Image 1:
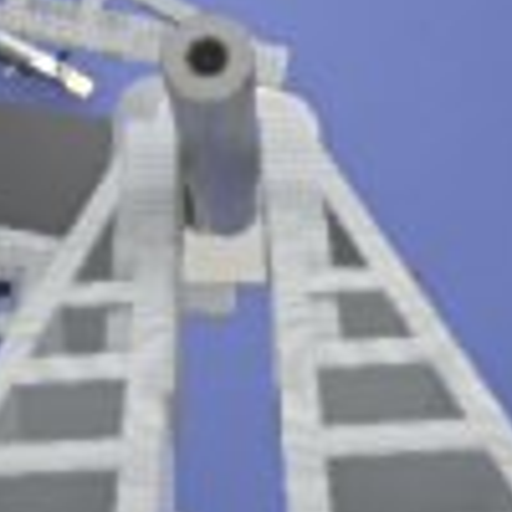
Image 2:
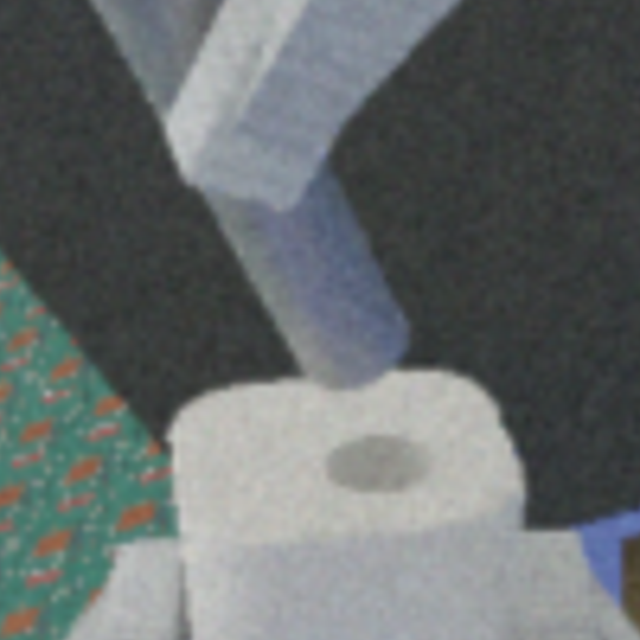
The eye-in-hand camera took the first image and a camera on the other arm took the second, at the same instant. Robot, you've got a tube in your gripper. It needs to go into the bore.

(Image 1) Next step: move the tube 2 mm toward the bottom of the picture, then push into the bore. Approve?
No. Tilt the tube's rear end 14 degrees to the right and 22 degrees toward the bottom of the picture, pivoting on its tip. Then make that move, and guide it straight in.
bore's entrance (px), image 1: (209, 205)
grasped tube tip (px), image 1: (227, 205)
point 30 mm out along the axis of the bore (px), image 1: (270, 247)
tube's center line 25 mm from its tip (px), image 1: (220, 155)
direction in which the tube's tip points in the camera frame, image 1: [0.01, 0.29, 0.96]
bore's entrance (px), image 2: (380, 463)
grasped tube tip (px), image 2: (355, 348)
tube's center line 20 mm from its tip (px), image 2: (250, 147)
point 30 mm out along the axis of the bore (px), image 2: (368, 79)
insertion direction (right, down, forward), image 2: [0.03, 0.84, 0.54]
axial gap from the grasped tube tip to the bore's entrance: 10 mm
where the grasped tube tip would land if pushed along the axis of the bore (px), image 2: (360, 467)
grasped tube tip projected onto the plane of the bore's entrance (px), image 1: (209, 193)
